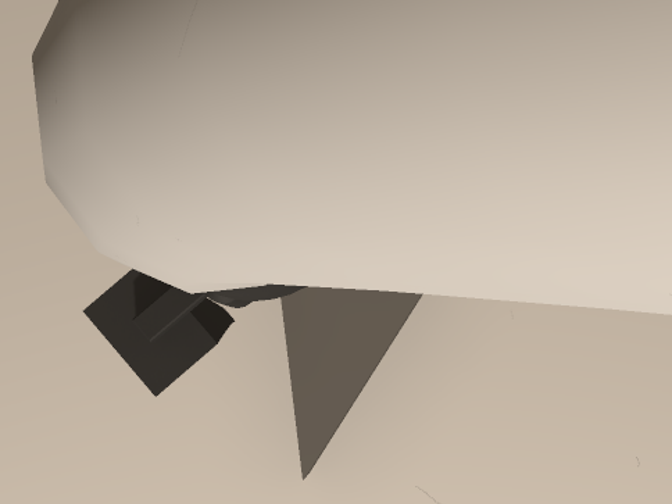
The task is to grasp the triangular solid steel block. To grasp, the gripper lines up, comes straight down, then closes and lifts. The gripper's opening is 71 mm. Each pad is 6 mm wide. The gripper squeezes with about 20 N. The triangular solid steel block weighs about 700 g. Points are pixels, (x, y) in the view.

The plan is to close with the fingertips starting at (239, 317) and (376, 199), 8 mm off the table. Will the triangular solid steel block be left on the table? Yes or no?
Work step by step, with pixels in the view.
Way in: clear.
The fingers overlap it by 24 mm from their tips.
They meet a corner or a slope.
That's too steep for friction to hold.
Answer: Yes
